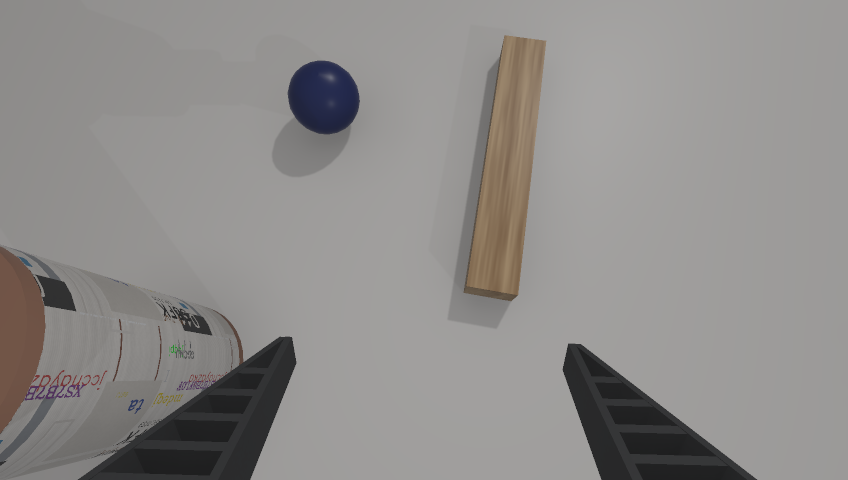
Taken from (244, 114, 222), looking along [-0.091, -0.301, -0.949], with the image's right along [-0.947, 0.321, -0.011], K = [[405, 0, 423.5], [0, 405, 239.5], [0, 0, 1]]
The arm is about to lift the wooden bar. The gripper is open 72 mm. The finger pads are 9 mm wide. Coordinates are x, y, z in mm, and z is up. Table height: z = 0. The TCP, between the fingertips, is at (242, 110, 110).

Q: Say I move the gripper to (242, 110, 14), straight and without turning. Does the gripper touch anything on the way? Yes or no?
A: No

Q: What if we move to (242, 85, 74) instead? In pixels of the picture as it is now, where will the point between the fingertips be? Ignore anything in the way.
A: (407, 292)

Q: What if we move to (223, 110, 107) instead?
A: (493, 331)

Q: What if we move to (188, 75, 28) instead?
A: (508, 256)

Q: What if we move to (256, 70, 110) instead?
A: (341, 234)
